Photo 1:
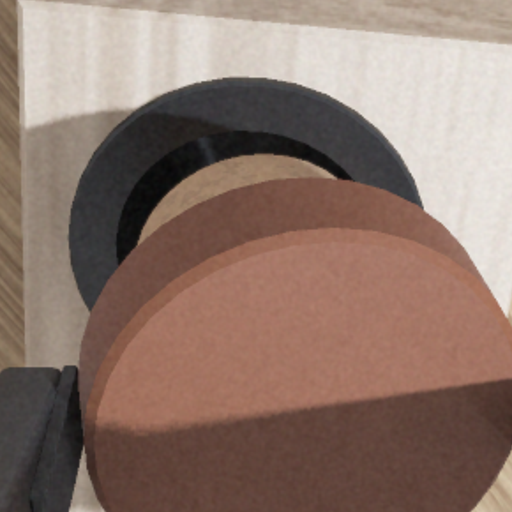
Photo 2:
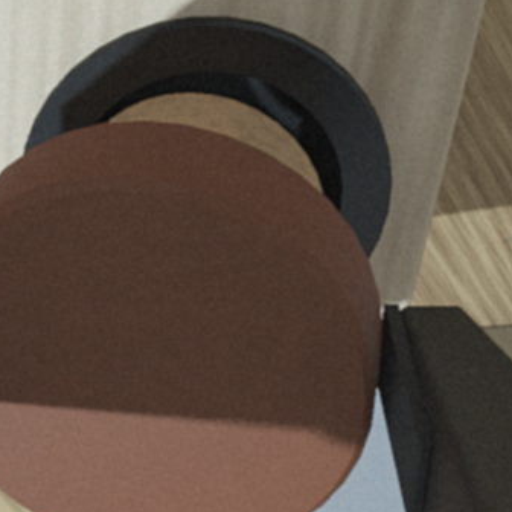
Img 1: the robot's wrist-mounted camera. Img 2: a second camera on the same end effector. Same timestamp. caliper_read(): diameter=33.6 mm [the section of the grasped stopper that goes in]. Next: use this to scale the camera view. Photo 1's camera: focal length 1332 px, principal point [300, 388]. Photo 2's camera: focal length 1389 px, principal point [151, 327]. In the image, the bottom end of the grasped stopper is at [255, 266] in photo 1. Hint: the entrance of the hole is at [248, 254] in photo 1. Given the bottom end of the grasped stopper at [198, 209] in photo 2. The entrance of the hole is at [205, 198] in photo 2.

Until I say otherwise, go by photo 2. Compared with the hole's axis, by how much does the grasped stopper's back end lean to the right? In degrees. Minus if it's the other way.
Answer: -10.8

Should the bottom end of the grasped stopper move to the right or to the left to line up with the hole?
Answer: right

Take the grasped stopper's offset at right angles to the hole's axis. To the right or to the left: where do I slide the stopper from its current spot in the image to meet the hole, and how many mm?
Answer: To the right, 1 mm

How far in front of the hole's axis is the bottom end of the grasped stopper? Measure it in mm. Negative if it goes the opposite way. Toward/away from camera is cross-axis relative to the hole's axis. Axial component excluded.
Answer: 0

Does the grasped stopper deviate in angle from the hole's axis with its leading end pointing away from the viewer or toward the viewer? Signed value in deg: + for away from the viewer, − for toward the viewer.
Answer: +1.1

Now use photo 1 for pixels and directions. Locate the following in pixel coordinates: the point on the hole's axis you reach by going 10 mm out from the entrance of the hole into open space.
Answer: [245, 293]

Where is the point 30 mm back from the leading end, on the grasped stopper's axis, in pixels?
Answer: [300, 400]

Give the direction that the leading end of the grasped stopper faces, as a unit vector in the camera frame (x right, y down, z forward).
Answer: [-0.19, -0.56, 0.81]

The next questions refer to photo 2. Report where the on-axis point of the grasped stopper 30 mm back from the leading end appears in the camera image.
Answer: [151, 351]

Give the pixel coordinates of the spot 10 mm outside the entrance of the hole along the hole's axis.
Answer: [208, 240]

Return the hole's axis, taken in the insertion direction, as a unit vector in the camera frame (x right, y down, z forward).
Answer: [0.00, -0.58, 0.82]

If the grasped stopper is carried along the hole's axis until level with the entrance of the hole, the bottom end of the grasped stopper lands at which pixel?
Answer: [197, 197]

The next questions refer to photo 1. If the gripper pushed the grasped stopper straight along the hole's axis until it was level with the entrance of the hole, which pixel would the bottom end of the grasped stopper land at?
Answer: [256, 255]
